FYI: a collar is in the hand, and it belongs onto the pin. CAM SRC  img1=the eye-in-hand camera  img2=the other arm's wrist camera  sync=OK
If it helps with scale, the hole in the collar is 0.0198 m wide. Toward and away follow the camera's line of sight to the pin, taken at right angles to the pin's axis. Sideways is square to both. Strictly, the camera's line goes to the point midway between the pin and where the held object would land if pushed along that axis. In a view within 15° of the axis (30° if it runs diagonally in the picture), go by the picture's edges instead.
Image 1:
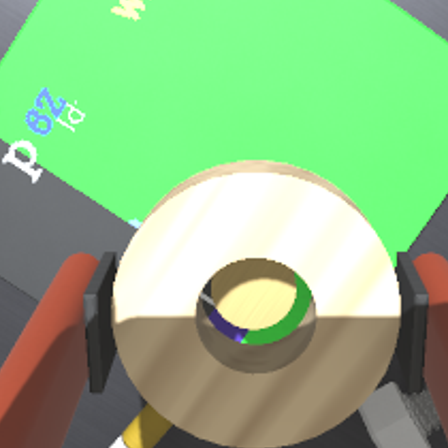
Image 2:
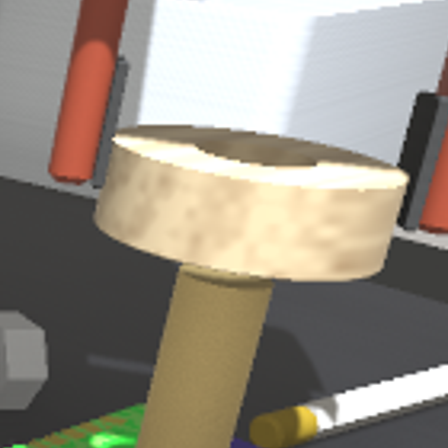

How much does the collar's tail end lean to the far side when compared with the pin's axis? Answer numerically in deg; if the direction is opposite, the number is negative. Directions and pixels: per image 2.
0

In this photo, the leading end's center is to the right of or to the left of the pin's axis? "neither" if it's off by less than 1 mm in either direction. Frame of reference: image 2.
neither

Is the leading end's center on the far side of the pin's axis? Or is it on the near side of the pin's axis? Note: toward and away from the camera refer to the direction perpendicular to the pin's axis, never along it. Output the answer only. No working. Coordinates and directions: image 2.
Near side

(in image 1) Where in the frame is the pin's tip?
(253, 288)

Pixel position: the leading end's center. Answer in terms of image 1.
(255, 291)

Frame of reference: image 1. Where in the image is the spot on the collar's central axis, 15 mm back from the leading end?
(256, 316)

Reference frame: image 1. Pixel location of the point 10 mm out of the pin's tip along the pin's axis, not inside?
(253, 303)

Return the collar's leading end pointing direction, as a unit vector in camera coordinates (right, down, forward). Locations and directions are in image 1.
[0.00, -0.23, 0.97]

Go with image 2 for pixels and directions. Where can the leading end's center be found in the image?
(233, 240)

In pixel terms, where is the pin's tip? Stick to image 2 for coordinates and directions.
(226, 275)

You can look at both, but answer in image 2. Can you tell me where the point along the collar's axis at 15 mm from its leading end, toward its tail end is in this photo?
(255, 154)

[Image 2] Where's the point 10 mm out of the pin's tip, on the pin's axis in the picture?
(240, 220)

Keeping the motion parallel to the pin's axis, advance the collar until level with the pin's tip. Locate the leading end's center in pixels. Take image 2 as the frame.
(224, 277)

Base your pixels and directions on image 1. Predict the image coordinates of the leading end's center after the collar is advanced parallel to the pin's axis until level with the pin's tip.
(255, 282)
